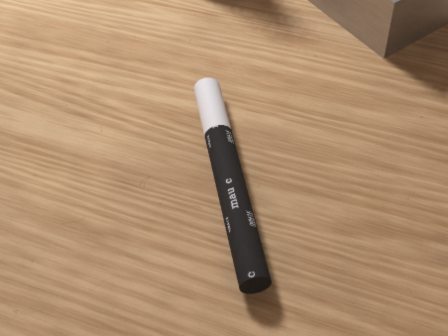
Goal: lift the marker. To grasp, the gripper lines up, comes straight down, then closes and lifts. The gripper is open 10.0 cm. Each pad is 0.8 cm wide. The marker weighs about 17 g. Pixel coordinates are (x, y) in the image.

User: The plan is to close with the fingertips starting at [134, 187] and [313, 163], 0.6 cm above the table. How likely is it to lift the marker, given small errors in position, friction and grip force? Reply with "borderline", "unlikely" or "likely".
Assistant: likely
